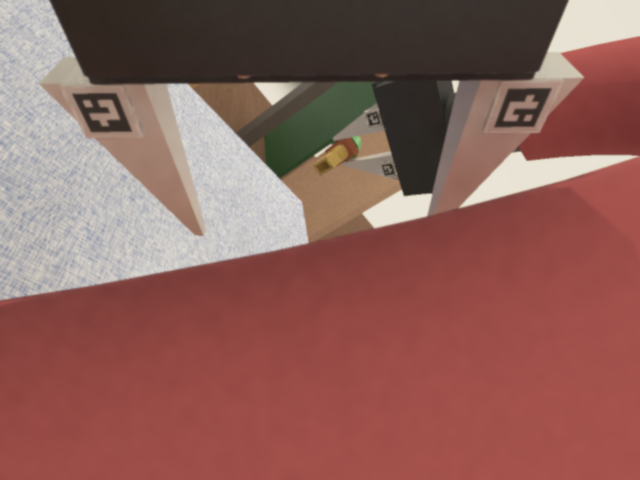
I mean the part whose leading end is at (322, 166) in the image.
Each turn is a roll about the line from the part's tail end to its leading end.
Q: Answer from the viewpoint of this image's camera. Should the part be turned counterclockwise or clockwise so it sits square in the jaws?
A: clockwise
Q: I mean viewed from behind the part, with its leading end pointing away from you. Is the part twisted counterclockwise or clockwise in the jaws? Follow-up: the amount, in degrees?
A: 16 degrees clockwise
